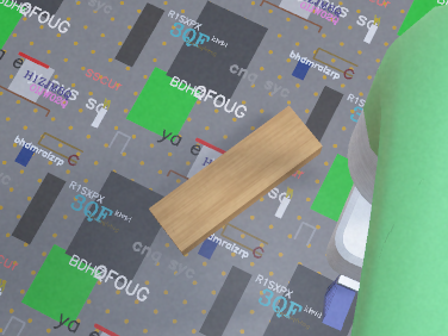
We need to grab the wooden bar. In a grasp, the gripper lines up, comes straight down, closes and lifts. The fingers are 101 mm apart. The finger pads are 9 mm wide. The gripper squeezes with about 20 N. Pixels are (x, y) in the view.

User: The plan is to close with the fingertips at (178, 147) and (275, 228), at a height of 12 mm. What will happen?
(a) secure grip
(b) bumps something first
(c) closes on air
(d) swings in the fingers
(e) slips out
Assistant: a
